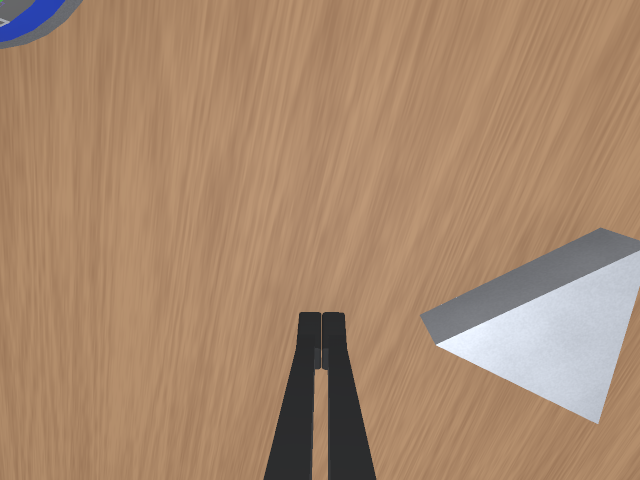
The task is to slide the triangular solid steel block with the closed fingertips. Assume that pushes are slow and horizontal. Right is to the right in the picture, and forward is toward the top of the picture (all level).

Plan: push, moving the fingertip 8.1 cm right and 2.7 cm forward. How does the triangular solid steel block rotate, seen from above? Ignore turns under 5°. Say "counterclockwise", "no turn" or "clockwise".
clockwise
